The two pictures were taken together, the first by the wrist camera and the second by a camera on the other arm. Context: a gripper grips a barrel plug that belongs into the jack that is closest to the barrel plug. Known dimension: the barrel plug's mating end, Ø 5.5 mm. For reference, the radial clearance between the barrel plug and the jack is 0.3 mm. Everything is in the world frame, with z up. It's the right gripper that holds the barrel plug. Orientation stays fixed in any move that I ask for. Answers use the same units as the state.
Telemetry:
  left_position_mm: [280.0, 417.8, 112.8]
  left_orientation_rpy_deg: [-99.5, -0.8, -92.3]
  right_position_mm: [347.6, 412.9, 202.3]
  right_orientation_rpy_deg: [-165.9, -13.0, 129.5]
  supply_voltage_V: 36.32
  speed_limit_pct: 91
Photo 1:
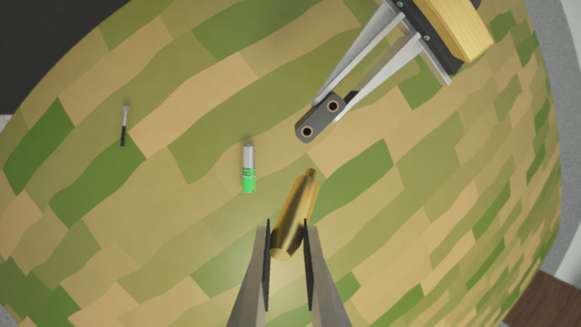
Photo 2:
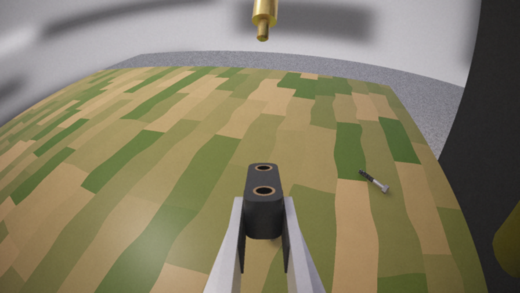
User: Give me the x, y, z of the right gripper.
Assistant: [347.6, 412.9, 202.3]
